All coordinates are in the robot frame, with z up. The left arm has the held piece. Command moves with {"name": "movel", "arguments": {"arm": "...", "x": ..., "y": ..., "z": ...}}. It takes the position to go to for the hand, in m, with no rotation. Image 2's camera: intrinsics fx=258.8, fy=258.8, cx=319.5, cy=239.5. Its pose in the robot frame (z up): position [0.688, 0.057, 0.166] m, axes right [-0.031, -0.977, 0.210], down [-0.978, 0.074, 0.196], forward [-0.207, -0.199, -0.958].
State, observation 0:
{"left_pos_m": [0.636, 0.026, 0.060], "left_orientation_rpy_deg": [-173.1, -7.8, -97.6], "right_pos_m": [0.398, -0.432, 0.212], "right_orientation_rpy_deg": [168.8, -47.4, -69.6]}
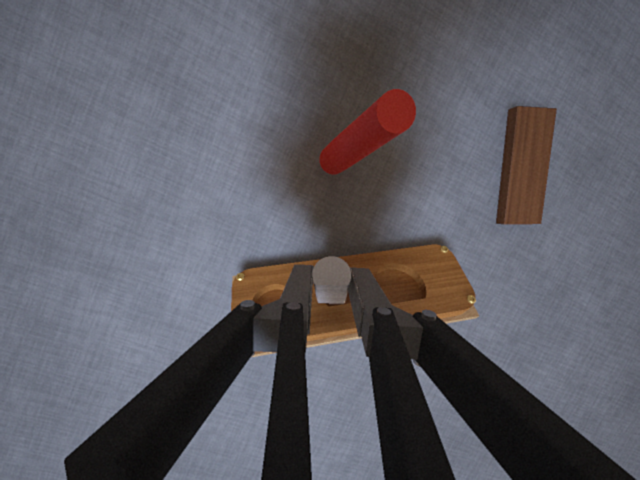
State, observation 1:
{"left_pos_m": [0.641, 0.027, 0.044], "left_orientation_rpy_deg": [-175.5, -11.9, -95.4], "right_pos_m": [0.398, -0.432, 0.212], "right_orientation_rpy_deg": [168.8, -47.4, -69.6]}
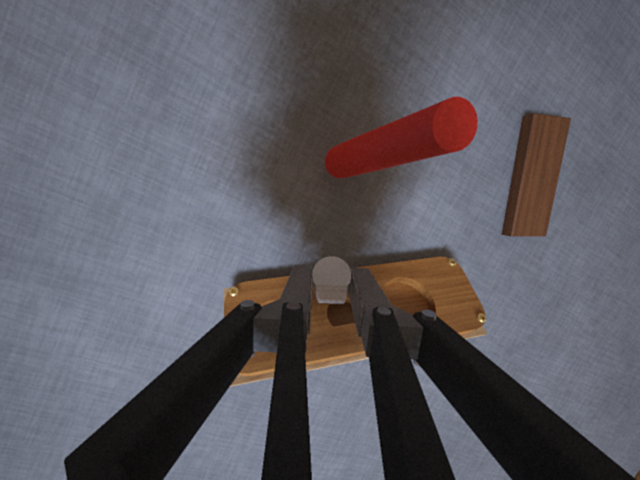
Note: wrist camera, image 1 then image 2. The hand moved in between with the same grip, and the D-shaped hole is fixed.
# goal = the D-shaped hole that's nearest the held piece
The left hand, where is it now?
[0.641, 0.027, 0.044]
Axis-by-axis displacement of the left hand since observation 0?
[0.005, 0.001, -0.016]
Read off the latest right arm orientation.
[168.8, -47.4, -69.6]
